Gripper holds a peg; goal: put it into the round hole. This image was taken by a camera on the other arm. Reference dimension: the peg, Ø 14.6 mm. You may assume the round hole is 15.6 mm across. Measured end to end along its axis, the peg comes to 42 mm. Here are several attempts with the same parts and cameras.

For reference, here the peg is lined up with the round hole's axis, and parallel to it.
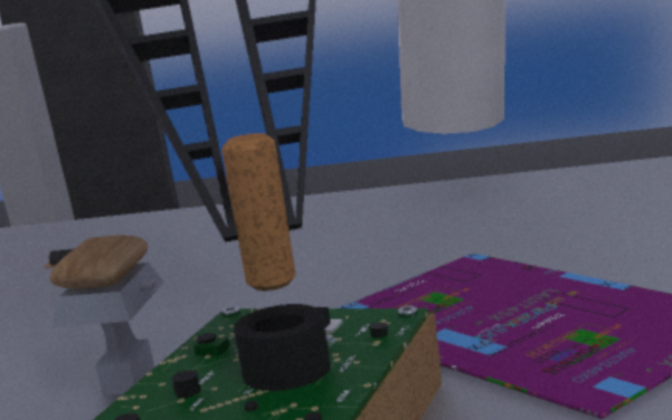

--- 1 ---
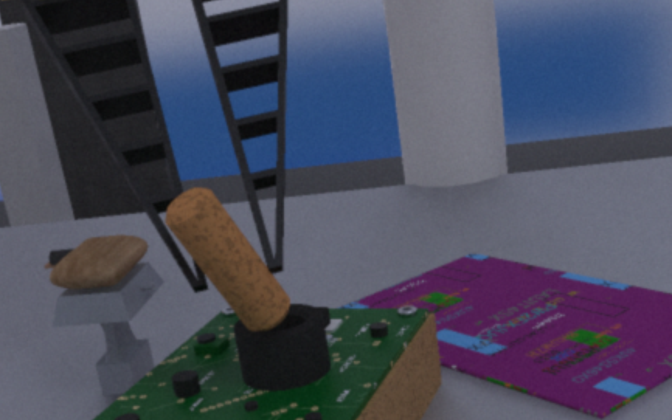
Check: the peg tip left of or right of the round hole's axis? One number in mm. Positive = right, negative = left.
-1.6
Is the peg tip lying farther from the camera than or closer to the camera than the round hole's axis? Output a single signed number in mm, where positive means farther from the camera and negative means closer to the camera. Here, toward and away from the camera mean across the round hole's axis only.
-10.6
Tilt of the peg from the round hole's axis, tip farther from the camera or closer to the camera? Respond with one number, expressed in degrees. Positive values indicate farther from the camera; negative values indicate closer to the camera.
+10
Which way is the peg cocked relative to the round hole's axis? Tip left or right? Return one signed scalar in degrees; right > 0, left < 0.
+24
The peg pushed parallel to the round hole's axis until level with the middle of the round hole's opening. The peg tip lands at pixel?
(274,333)

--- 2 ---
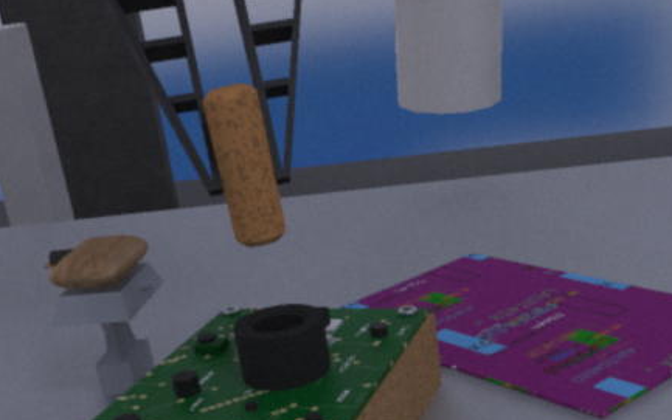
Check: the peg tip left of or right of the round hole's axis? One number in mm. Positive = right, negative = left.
-0.6
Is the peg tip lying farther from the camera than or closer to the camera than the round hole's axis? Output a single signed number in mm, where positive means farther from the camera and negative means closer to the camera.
-1.7
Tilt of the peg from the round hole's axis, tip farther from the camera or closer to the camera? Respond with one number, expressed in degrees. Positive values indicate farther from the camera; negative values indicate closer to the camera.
0
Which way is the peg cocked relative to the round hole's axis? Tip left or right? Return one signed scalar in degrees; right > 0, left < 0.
+3
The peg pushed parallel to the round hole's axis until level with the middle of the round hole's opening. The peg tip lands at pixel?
(276,322)

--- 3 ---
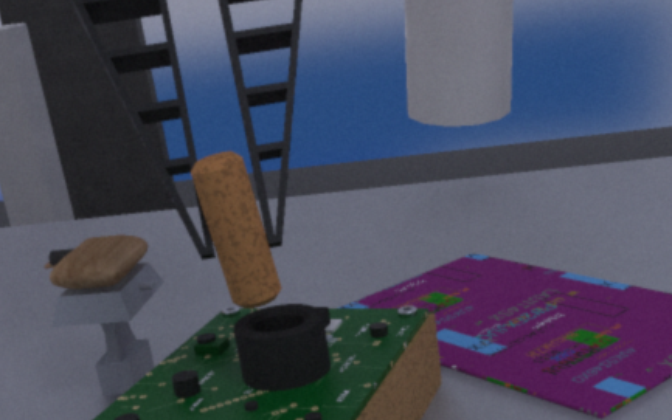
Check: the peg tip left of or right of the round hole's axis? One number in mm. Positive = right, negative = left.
-4.5
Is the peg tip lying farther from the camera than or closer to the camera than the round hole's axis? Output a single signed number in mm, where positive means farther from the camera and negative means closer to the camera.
-2.9
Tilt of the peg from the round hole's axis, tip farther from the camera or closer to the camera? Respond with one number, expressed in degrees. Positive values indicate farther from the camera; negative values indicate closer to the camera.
0
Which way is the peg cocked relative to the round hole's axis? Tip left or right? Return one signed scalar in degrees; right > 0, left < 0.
+7
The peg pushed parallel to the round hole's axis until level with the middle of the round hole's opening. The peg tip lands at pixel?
(263,325)

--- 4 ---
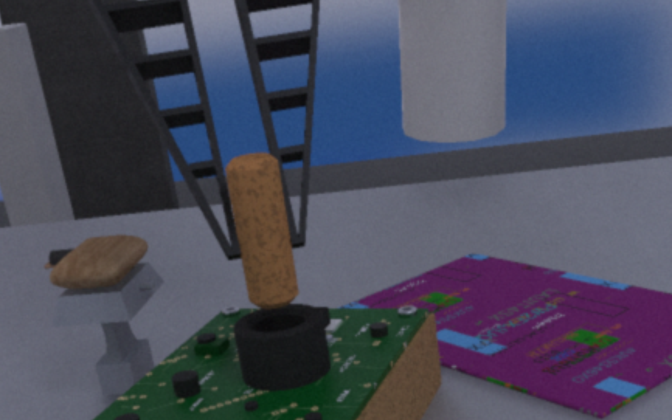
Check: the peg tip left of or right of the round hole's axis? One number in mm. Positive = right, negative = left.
0.0
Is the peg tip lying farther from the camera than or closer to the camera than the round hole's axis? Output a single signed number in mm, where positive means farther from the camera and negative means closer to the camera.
-0.2
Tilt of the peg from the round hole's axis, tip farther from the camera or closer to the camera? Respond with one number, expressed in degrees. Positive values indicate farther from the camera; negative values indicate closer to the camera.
0
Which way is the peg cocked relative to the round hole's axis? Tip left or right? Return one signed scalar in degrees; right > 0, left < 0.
0
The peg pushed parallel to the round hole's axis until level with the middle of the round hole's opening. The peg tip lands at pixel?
(278,320)
